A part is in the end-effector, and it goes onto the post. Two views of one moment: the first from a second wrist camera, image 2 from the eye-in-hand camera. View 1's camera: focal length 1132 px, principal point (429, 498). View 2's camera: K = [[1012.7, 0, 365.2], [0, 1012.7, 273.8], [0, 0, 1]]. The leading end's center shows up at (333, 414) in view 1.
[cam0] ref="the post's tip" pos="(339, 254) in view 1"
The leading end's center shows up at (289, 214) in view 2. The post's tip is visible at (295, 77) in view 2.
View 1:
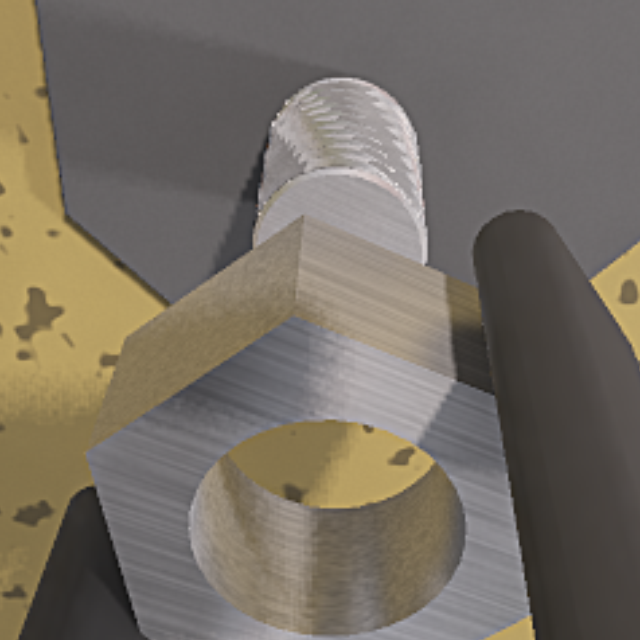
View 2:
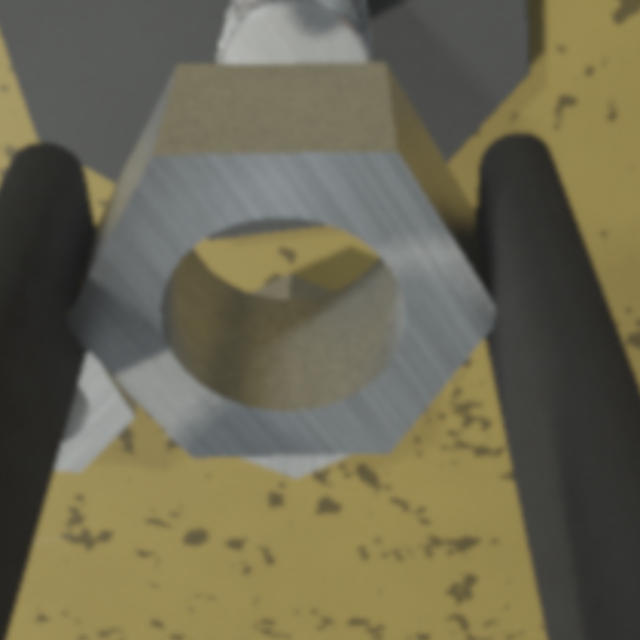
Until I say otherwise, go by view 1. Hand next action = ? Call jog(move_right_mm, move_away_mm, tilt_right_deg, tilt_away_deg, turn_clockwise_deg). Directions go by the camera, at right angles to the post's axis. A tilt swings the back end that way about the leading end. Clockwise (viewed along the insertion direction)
jog(0.0, 0.0, 0, 0, 0)
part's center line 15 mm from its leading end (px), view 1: (330, 500)
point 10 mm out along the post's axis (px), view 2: (294, 106)
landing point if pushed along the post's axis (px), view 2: (295, 77)
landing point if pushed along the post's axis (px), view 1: (339, 254)
